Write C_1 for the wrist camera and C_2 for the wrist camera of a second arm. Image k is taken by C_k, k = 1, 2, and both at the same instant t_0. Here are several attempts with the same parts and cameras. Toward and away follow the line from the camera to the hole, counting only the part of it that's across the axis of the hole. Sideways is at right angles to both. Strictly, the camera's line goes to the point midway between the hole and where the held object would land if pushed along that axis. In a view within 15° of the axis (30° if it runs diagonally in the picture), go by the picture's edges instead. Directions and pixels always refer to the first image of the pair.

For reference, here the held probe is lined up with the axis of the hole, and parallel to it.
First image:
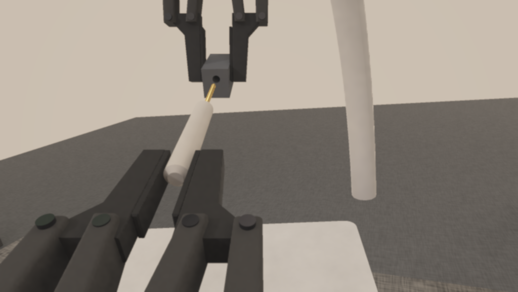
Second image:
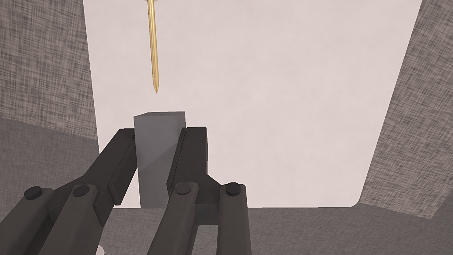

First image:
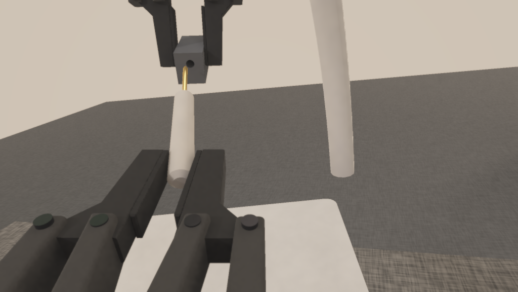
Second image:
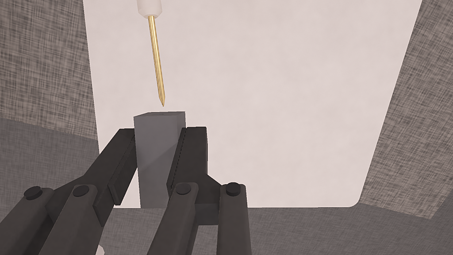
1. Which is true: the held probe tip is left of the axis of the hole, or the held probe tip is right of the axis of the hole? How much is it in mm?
Left, 2.2 mm

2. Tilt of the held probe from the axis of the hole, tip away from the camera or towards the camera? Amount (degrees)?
Towards, 2 degrees
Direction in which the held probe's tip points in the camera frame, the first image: [-0.17, -0.62, 0.77]
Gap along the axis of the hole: 3.3 mm

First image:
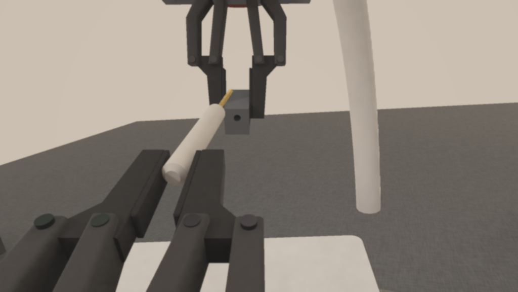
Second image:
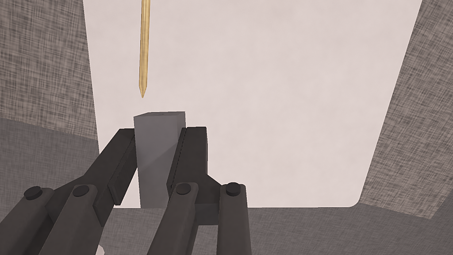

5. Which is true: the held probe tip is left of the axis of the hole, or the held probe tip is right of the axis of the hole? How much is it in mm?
Left, 7.4 mm

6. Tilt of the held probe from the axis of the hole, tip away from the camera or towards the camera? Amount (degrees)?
0 degrees
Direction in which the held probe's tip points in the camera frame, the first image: [0.13, -0.47, 0.87]
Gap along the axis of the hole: 7.8 mm

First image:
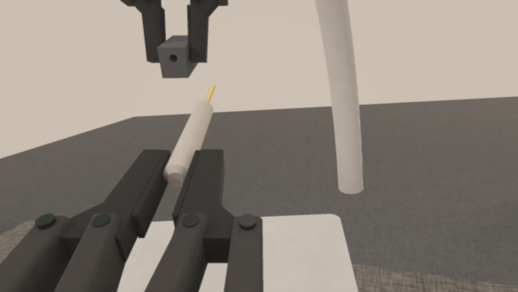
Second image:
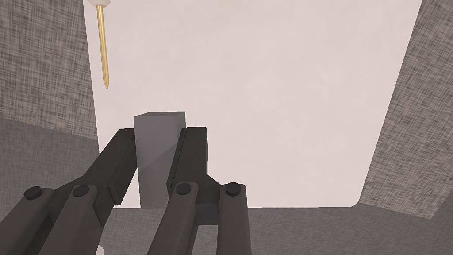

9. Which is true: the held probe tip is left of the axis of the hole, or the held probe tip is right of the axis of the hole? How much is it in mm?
Right, 27.1 mm

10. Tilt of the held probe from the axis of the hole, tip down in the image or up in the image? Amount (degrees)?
0 degrees
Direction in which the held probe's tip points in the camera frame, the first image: [0.01, -0.51, 0.86]
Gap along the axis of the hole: 11.1 mm

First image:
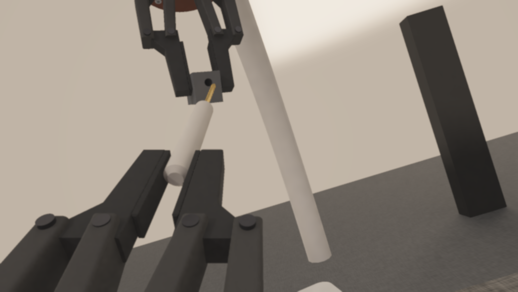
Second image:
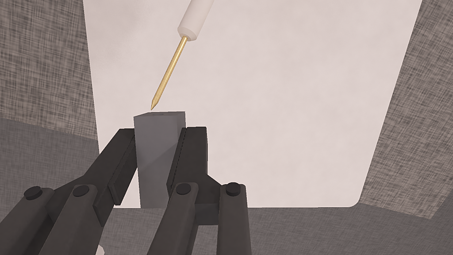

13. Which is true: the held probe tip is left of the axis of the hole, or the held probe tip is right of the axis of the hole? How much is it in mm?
Right, 3.4 mm

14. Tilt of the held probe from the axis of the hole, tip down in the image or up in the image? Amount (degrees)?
Up, 23 degrees
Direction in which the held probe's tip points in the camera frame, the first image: [0.01, -0.51, 0.86]
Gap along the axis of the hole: 1.8 mm

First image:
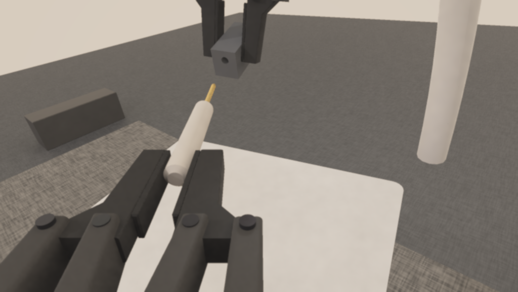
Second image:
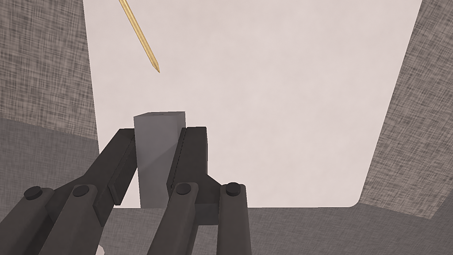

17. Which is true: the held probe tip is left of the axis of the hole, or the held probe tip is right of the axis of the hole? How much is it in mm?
Right, 3.6 mm

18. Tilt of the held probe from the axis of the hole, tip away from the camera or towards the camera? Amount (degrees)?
Away, 26 degrees
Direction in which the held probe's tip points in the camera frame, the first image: [0.01, -0.51, 0.86]
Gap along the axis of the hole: 17.7 mm
